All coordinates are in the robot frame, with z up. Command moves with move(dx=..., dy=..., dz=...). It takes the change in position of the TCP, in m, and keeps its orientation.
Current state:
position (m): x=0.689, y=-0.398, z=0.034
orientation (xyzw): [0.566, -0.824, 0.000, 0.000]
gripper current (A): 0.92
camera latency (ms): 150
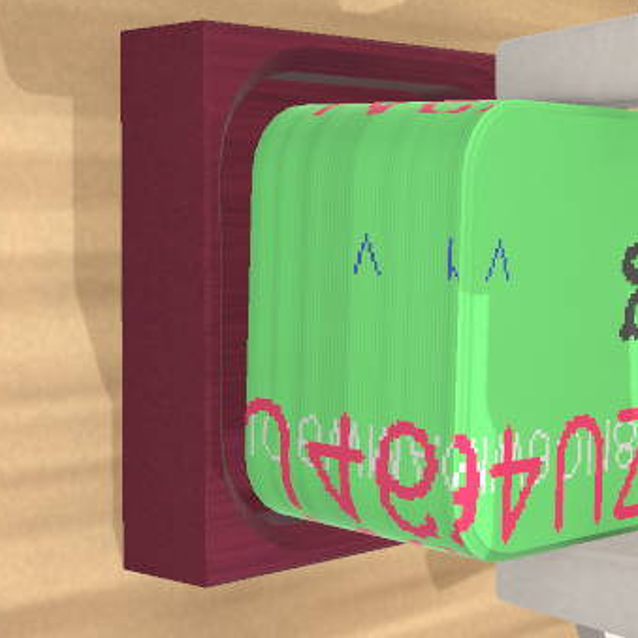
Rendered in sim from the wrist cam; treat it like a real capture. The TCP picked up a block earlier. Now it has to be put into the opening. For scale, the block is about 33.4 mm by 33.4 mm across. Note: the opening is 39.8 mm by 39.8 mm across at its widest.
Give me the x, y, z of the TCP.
x=0.689, y=-0.398, z=0.034
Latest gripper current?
0.92 A
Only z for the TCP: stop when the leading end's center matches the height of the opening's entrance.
move(dx=0.000, dy=0.000, dz=-0.005)
